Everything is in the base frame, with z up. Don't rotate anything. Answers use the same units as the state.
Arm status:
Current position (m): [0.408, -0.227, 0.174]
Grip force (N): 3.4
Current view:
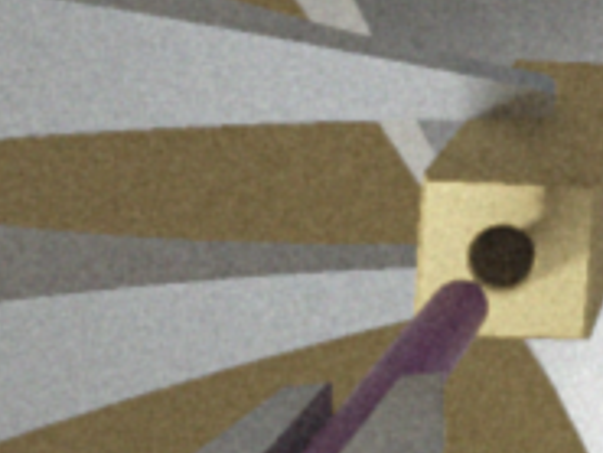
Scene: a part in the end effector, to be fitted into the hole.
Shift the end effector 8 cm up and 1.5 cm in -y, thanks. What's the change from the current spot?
[0.000, -0.015, 0.080]
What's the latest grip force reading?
3.4 N
